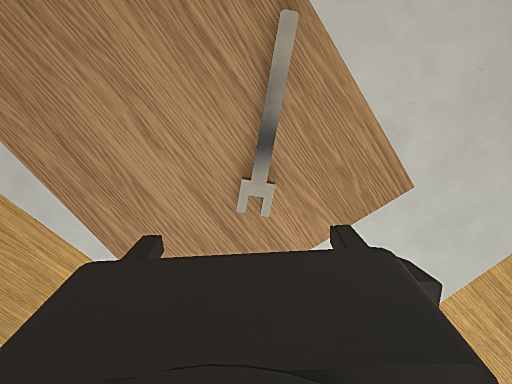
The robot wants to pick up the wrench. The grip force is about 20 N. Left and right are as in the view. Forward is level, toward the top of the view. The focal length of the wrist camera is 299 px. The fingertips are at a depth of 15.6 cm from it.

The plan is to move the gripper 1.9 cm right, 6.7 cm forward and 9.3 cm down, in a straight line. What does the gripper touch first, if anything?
Nothing

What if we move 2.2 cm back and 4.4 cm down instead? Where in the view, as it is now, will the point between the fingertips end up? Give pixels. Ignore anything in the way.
[249, 235]

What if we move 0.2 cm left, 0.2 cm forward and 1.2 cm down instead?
[242, 224]

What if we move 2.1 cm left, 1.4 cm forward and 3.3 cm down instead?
[213, 191]

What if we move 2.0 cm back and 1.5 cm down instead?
[247, 256]
